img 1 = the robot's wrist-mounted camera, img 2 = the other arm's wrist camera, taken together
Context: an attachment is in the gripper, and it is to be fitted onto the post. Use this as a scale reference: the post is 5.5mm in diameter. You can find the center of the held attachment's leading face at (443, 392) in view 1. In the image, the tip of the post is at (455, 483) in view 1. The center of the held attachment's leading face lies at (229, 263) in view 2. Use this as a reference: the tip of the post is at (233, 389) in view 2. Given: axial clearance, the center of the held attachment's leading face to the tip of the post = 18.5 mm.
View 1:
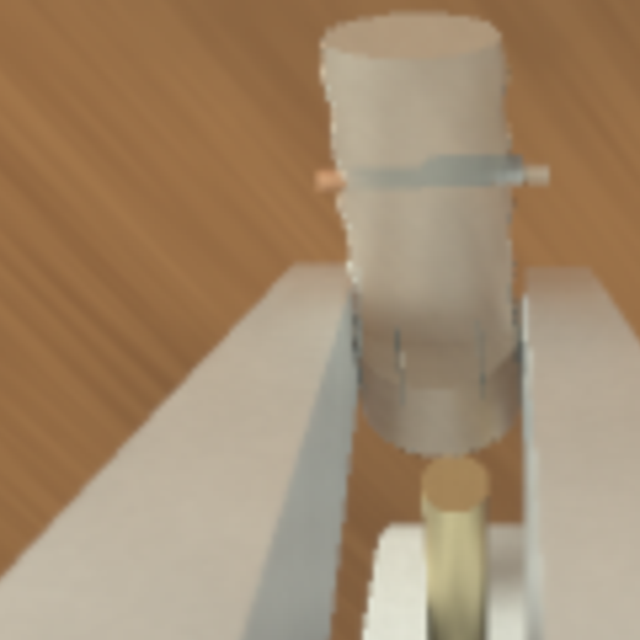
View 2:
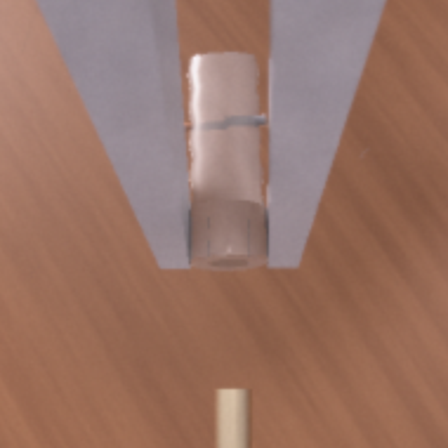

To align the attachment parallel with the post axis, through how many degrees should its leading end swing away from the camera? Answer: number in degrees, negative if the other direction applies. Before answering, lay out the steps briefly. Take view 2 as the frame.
Leading end at (229, 263)
30 mm back along its center line: (223, 78)
If it were straight, that would be at (230, 73)
The difference has a component of 3.9 px away from the camera
At about 2.4 px/mm, that's 3.9 / 2.4 = 1.6 mm
Its back end leans asin(1.6 / 30) = 3° that way, so its leading end points towards the camera
=> 3

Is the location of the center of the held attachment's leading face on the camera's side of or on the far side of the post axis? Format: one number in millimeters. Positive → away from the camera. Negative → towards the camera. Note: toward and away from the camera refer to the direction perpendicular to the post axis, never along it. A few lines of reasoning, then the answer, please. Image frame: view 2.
View 2: leading end at (229, 263), post at (233, 389)
View 1: leading end at (443, 392), post at (455, 483)
Let g be the gap along the axis, d the offset away from view 2's camera, and s the offset to the right in view 2
s ≈ -0.6 mm
In view 2 it looks 18.5 mm out along the axis: 1.0 g = 18.5
In view 1 it looks 6.5 mm out along the axis: 0.51 g + 0.86 d - 0.01 s = 6.5
Solving: g = 18.5 mm, d = -3.4 mm
=> -3.4

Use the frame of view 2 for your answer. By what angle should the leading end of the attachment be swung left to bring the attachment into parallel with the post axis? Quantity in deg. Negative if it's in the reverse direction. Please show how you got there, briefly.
Leading end at (229, 263)
30 mm back along its center line: (223, 78)
If it were straight, that would be at (230, 73)
The difference has a component of 7.0 px left
At about 6.59 px/mm, that's 7.0 / 6.59 = 1.1 mm
Its back end leans asin(1.1 / 30) = 2° that way, so its leading end points right
=> 2
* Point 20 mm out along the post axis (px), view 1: (451, 338)
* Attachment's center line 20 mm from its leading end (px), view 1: (425, 198)
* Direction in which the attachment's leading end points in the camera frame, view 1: [0.04, 0.65, 0.76]
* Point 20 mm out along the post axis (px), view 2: (233, 257)
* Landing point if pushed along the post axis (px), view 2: (229, 389)
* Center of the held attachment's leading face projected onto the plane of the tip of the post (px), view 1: (447, 522)

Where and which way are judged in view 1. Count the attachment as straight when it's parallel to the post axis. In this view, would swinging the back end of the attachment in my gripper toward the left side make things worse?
Yes

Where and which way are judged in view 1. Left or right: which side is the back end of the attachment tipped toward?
Left
